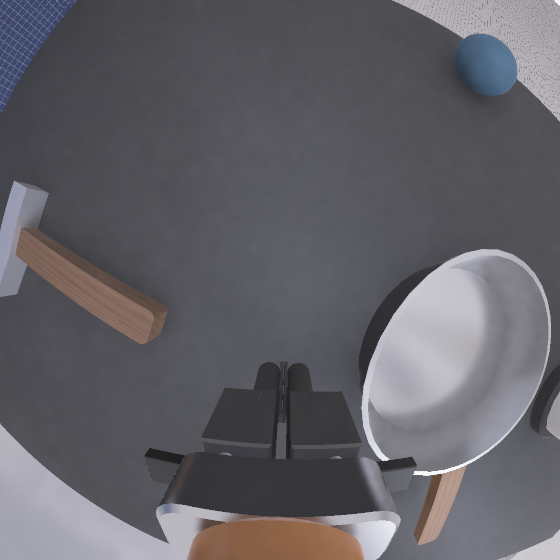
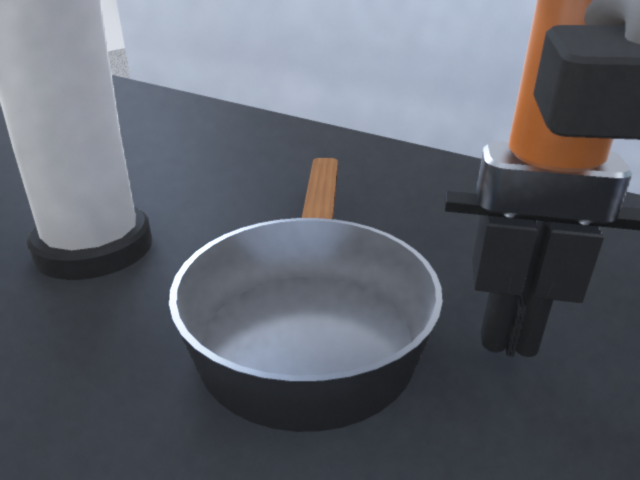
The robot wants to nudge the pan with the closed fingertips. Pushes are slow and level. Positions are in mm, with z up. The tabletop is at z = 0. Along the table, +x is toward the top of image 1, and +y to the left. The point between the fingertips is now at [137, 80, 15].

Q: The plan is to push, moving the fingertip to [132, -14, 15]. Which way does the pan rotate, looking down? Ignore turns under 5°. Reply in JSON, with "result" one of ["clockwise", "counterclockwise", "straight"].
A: {"result": "straight"}

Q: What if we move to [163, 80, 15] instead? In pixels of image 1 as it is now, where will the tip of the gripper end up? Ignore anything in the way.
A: [283, 338]

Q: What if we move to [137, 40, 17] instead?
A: [347, 378]
